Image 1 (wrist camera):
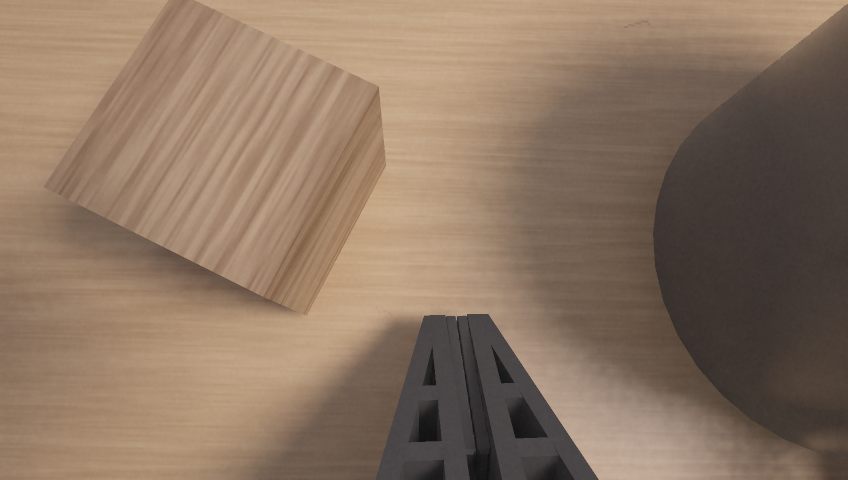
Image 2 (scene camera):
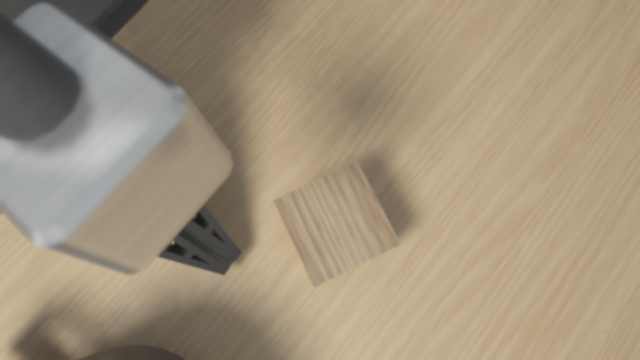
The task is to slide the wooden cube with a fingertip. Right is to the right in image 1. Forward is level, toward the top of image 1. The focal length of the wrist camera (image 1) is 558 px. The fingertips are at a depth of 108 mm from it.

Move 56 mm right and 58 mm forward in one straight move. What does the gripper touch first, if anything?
The mug

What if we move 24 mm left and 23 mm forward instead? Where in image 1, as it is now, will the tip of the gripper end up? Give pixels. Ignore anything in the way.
[336, 216]

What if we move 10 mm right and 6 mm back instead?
[508, 363]

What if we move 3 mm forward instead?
[455, 314]
